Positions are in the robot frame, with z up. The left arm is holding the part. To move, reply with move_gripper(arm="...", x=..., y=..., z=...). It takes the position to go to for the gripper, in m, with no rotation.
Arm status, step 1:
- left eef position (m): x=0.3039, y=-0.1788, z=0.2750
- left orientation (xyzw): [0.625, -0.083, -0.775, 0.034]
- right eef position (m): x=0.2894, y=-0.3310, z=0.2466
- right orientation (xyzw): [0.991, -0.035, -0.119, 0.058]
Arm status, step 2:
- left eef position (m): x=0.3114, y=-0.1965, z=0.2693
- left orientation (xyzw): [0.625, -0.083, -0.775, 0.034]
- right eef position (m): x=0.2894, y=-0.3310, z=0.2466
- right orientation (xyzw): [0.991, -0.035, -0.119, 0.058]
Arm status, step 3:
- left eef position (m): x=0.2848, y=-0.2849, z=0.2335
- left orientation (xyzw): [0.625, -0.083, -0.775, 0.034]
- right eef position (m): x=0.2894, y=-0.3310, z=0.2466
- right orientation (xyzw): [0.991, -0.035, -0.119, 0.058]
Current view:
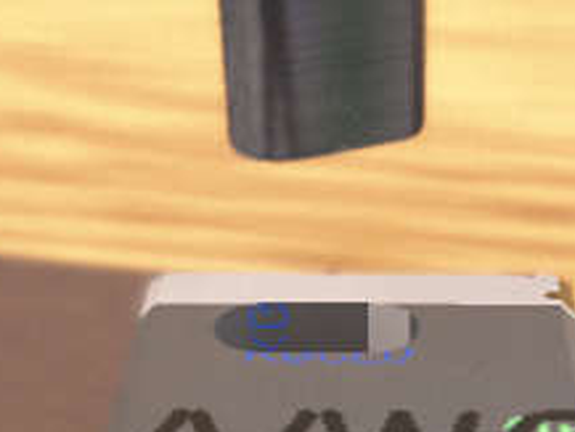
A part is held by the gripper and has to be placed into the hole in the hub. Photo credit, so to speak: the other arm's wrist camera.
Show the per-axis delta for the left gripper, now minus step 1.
x=-0.0191, y=-0.1061, z=-0.0415

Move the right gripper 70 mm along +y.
move_gripper(arm="right", x=0.2894, y=-0.2610, z=0.2466)
